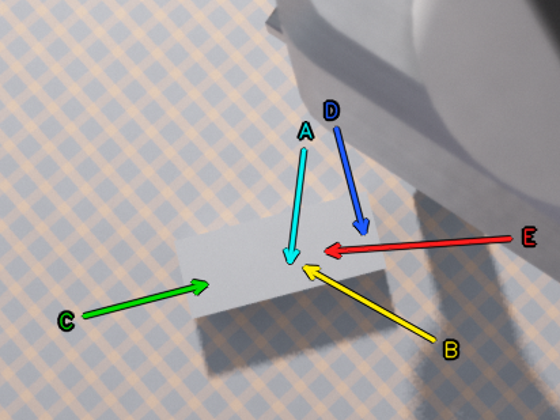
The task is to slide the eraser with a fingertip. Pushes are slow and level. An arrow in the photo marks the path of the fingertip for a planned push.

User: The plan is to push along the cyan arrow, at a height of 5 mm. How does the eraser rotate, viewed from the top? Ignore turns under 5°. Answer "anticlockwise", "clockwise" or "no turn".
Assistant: clockwise
